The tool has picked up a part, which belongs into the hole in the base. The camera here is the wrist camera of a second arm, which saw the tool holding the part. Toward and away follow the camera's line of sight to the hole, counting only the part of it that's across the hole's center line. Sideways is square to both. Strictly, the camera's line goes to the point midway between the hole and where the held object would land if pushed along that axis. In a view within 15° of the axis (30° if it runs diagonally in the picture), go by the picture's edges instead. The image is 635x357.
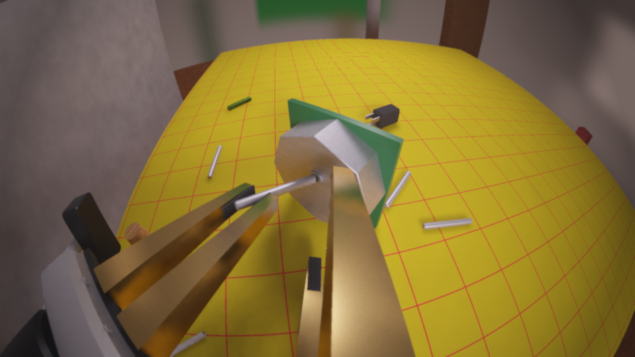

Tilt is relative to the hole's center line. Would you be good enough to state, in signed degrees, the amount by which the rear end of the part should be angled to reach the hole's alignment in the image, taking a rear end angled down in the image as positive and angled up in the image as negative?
+20°
